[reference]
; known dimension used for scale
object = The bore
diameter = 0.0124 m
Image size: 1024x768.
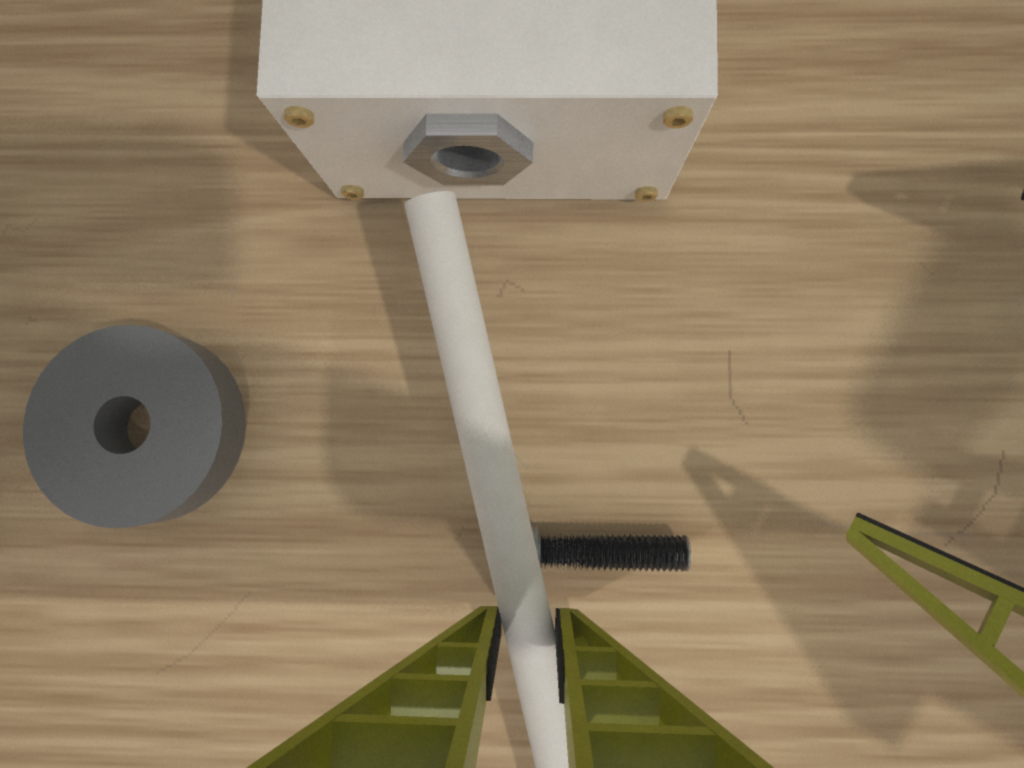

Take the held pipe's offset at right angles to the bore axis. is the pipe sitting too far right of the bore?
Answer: no
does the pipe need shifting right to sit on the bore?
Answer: yes
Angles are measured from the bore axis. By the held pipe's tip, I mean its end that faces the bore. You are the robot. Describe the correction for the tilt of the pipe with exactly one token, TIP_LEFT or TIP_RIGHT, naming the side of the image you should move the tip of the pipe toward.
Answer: TIP_RIGHT
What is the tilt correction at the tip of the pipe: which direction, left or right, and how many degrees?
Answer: Right, 15°
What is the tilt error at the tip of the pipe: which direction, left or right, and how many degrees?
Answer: Left, 15°
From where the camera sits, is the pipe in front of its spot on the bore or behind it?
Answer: behind
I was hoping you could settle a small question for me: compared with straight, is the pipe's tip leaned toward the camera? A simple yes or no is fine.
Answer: Yes
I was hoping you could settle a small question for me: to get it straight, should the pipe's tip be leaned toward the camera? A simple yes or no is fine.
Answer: No
